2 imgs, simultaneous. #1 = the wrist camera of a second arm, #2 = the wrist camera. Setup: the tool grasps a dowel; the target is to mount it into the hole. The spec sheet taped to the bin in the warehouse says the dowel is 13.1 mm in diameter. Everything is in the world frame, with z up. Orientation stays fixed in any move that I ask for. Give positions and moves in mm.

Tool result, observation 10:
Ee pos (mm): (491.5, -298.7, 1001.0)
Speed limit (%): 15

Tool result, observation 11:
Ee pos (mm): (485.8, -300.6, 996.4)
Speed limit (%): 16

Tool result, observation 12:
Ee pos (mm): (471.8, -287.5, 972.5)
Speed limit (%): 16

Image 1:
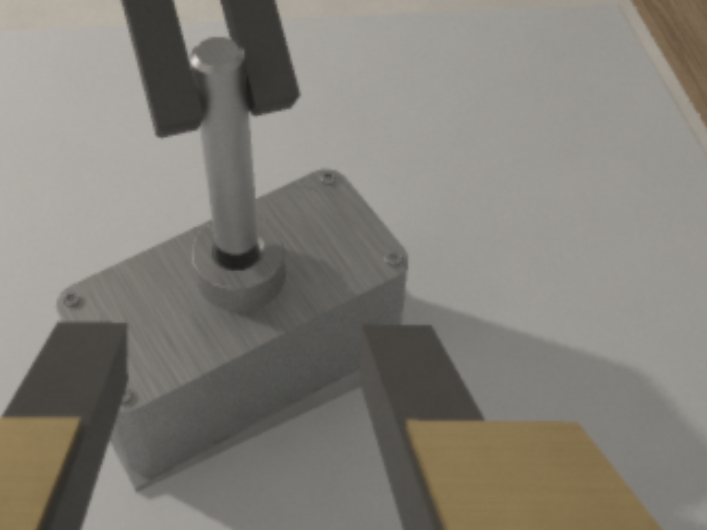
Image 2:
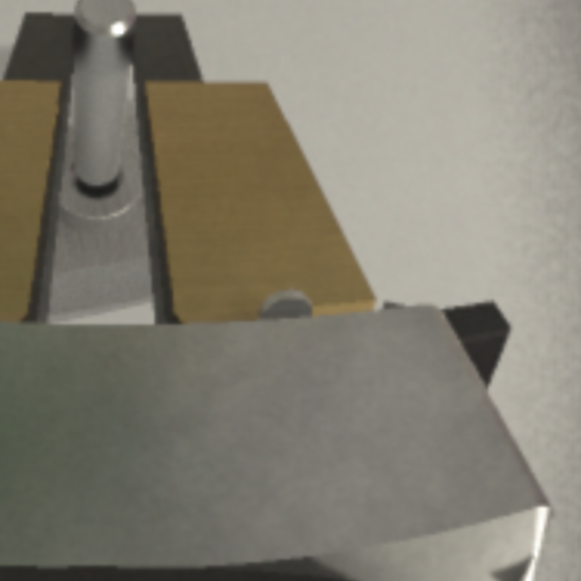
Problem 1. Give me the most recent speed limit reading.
16%
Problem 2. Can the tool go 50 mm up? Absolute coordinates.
(471.8, -287.5, 1022.5)
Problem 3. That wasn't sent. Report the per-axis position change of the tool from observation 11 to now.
(-14.0, 13.1, -23.9)
